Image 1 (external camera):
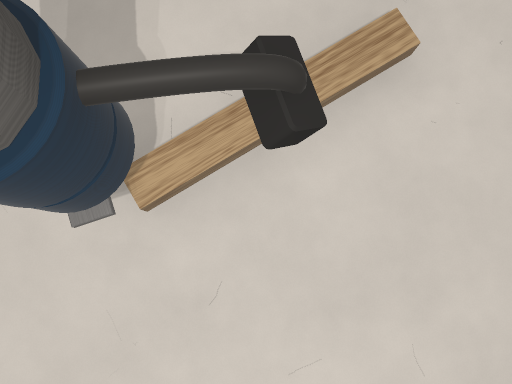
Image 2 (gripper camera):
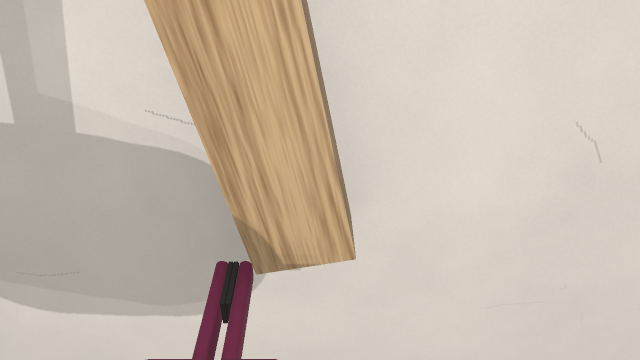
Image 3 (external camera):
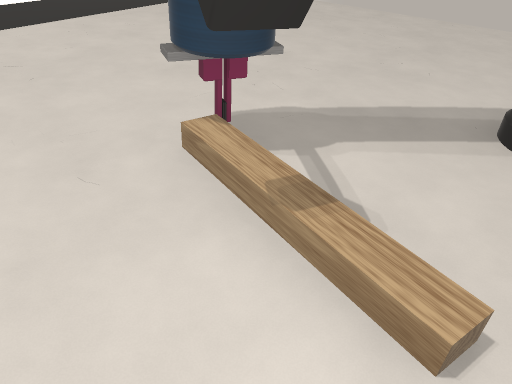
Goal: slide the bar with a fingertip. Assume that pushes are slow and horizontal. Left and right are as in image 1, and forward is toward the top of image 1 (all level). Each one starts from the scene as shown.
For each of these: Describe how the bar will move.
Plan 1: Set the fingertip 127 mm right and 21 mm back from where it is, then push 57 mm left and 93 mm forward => It slides, and turns clockwise by about 35° (seen from above).
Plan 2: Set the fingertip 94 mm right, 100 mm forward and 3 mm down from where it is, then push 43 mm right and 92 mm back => It slides, and turns clockwise by about 30° (seen from above).
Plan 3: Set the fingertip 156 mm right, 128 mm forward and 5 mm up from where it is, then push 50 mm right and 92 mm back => It slides, and turns clockwise by about 30° (seen from above).
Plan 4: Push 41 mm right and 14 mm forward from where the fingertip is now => It slides along with almost no turn.
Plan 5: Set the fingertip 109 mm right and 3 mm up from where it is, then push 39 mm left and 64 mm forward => It slides, and turns clockwise by about 30° (seen from above).
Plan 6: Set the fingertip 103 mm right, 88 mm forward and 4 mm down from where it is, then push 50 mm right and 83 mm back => It slides, and turns clockwise by about 35° (seen from above).
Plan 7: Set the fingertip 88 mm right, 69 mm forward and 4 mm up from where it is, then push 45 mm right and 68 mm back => It slides, and turns counterclockwise by about 25° (seen from above).
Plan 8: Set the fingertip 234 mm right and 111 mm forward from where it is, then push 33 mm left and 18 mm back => It slides along with almost no turn.
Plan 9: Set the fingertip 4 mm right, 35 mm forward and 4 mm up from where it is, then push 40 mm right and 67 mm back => It slides, and turns counterclockwise by about 20° (seen from above).
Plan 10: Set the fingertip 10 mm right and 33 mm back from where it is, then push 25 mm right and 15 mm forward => It slides along with almost no turn.
